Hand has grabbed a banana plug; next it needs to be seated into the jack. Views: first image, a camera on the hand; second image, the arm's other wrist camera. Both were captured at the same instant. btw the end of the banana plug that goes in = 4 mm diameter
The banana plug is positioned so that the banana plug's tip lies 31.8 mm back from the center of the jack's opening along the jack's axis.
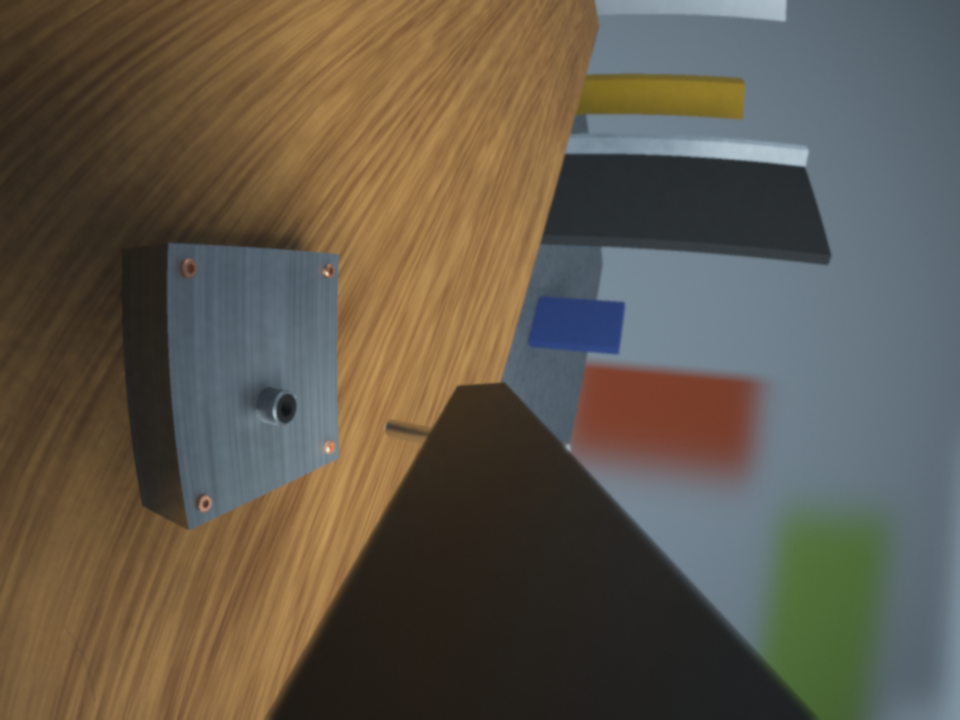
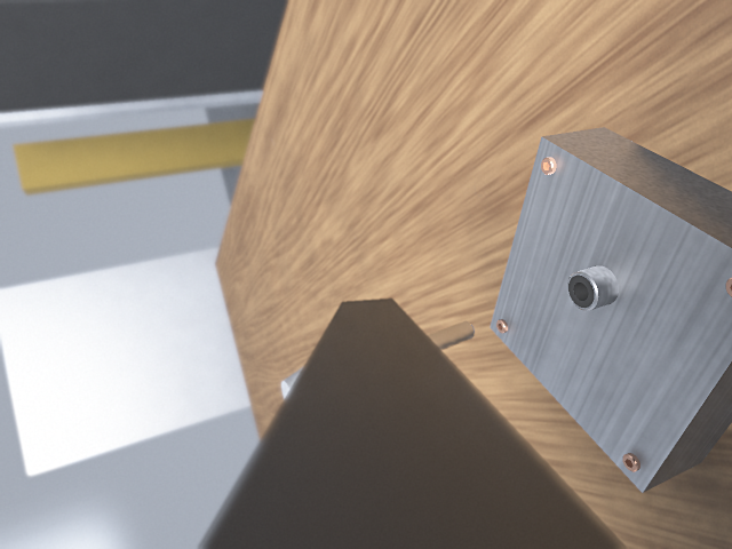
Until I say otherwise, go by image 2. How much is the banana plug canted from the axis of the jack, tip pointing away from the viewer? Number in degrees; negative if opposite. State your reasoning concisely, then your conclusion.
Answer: If it were straight, the banana plug would be seen about 59° from end-on
It's seen about 56° from end-on
Its tail end leans 59 - 56 = 3° toward the viewer, so its tip points away from the viewer
Answer: 3
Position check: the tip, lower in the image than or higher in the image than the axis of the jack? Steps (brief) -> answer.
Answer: Tip at (470, 329), jack at (581, 291)
Gap along the axis ≈ 31.8 mm
Pushed straight in, it lands at (583, 294)
Its miss has a component of 3.8 px toward the bottom of the picture
Scale that way ≈ 4.32 px/mm
Offset = 3.8 / 4.32 = 0.9 mm
Answer: lower
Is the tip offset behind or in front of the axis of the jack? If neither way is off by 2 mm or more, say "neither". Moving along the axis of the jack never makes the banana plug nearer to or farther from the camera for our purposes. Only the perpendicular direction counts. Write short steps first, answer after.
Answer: Image 2: tip at (470, 329), jack at (581, 291)
Image 1: tip at (388, 427), jack at (286, 408)
Let g be the gap along the axis, d the offset away from image 2's camera, and s the offset downward in image 2
s ≈ 0.9 mm
In image 2 it looks 23.2 mm out along the axis: 0.74 g + 0.67 d = 23.2
In image 1 it looks 0.1 mm across the axis (down is positive): -0.93 d - 0.36 s = 0.1
Solving: g = 31.8 mm, d = -0.5 mm
Answer: neither
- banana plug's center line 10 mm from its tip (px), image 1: (425, 435)
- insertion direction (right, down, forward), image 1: [-0.93, -0.09, 0.34]
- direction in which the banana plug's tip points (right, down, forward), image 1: [-0.90, -0.10, 0.42]
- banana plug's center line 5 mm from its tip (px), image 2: (451, 336)
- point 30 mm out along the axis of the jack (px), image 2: (475, 323)
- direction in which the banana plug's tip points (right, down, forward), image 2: [0.87, -0.26, 0.43]
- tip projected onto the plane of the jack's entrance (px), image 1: (284, 408)
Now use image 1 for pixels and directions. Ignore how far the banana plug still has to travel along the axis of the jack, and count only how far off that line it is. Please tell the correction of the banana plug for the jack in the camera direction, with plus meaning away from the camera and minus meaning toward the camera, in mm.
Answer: +1.0 mm
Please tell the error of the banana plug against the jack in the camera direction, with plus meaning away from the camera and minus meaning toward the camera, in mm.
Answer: -1.0 mm
